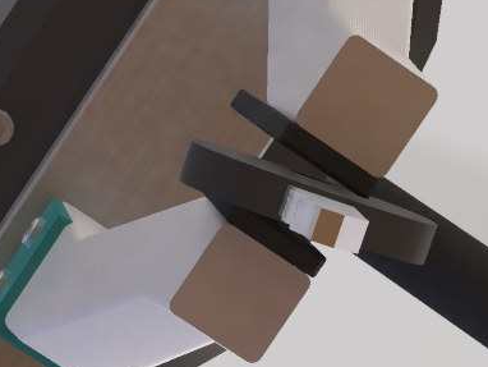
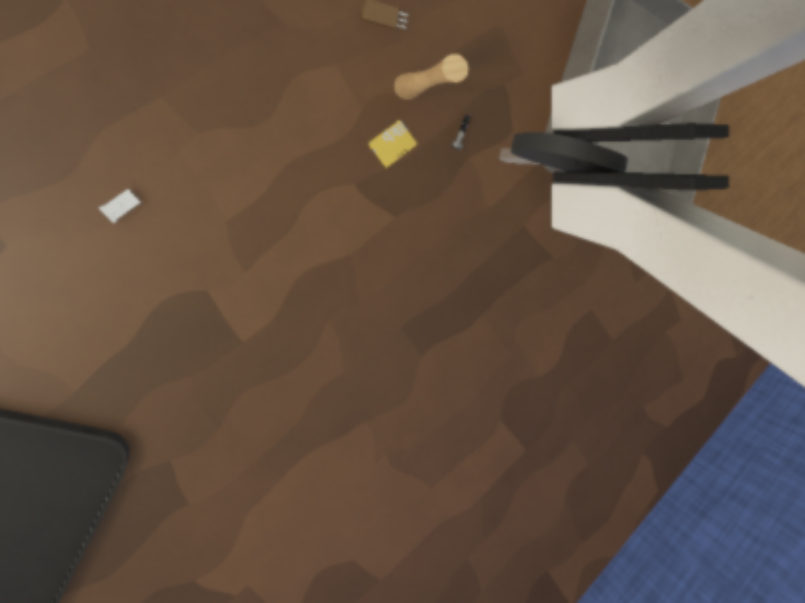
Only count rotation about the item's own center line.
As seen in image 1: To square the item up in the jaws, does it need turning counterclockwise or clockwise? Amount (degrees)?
15° clockwise
